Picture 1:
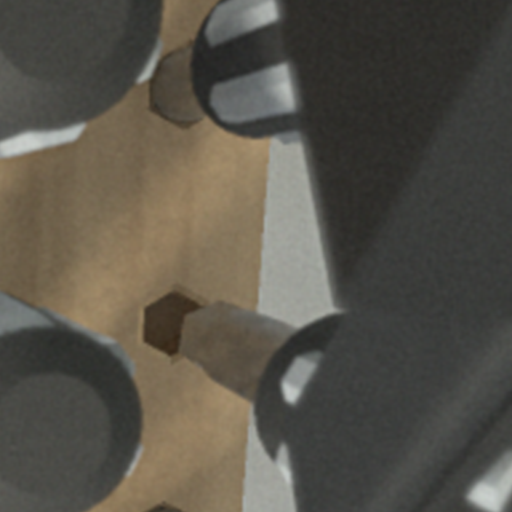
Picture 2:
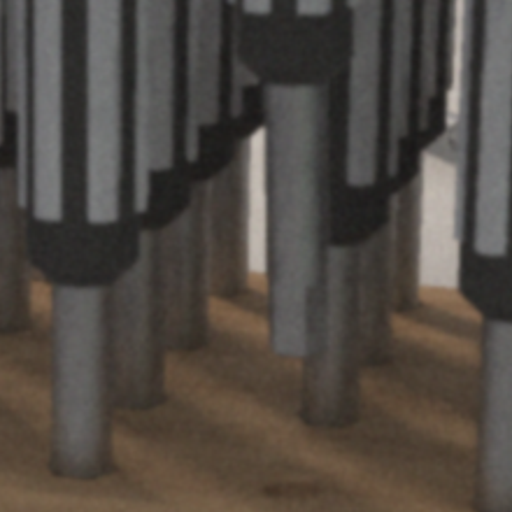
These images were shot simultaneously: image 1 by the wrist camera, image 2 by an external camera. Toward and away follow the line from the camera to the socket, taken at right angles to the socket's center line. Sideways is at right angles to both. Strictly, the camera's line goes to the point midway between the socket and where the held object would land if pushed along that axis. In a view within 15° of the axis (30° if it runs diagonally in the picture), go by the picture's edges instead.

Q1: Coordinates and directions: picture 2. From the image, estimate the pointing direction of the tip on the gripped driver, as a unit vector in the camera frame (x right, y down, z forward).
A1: [0.00, 0.97, 0.26]
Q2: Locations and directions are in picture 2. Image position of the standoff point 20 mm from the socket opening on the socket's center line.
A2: [294, 344]
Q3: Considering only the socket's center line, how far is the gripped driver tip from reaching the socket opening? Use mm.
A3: 19.0 mm
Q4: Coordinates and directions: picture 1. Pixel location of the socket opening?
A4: [173, 324]
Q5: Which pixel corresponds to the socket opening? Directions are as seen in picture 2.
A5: [290, 485]
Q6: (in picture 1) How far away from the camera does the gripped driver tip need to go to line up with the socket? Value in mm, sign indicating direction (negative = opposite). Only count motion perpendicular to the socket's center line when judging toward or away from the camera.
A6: 0.7
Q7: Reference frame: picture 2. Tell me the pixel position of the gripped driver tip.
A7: [298, 350]
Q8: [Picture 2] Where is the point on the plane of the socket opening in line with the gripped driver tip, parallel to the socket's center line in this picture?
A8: [294, 484]
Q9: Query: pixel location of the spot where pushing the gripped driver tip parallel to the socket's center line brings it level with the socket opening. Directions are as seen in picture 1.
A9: [169, 320]
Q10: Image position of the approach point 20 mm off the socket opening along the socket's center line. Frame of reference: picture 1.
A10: [218, 340]
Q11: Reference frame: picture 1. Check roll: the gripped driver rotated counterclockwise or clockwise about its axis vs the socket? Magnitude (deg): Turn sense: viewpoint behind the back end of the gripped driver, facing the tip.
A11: 6° clockwise
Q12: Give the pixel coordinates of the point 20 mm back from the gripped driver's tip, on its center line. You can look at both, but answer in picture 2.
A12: [296, 204]
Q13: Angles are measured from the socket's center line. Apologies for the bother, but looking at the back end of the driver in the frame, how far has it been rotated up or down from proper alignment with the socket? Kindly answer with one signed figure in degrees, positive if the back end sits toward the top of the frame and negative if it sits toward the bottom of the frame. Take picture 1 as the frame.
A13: -2°
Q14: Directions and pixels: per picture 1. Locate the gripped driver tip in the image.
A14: [211, 335]
